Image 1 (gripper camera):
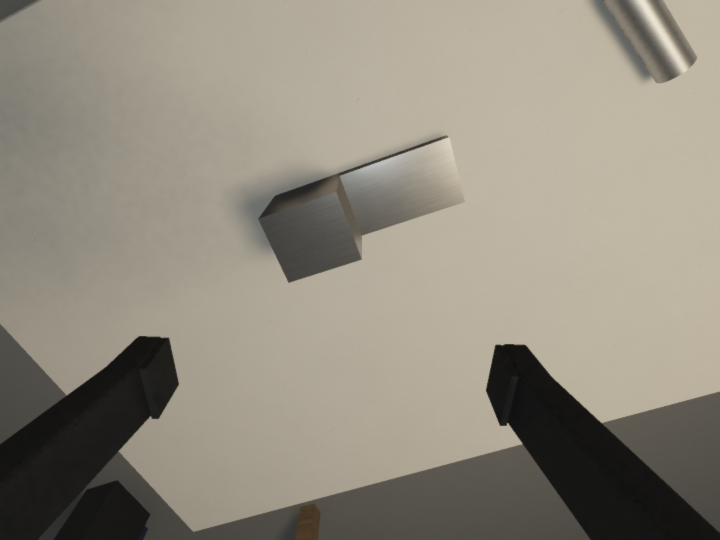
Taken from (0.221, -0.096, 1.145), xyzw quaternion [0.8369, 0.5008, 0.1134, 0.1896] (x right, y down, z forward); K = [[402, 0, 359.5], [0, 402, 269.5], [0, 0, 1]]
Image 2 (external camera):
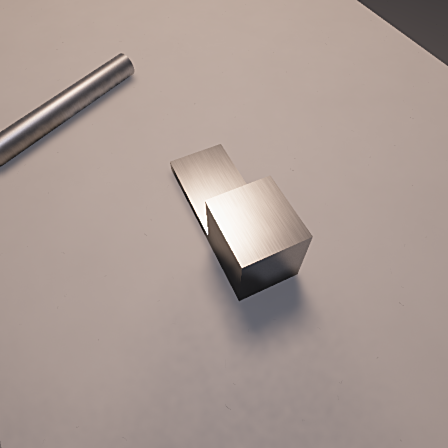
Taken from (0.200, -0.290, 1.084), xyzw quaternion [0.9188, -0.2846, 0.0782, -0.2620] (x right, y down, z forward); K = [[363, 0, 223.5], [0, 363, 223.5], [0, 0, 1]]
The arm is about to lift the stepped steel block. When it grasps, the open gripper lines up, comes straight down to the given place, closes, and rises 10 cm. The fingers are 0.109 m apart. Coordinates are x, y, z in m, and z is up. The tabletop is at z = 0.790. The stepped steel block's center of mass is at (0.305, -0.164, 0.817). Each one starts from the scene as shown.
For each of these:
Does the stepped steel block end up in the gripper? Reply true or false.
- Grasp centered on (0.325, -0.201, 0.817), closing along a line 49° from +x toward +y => false
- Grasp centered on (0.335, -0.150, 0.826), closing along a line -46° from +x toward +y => false
